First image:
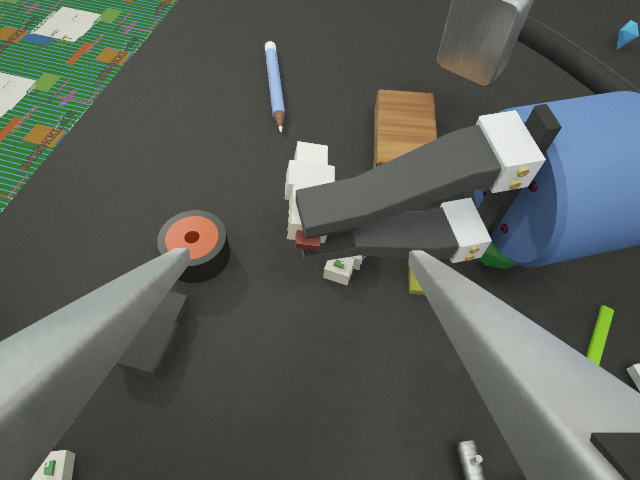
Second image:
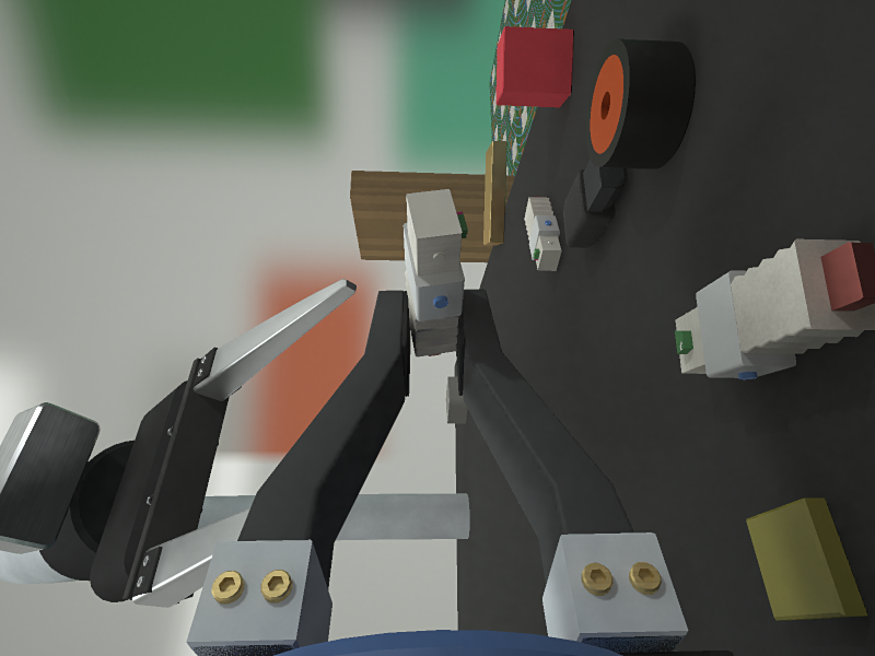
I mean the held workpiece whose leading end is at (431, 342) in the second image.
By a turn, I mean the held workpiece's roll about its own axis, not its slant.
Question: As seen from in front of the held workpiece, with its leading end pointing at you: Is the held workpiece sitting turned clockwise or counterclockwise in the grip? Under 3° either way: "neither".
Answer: Clockwise
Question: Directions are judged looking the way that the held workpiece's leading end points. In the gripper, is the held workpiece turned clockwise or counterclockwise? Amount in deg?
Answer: 9.5° counterclockwise
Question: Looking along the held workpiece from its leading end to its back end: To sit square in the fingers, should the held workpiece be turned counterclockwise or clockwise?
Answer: Counterclockwise
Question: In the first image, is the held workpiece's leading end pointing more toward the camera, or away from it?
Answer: Toward
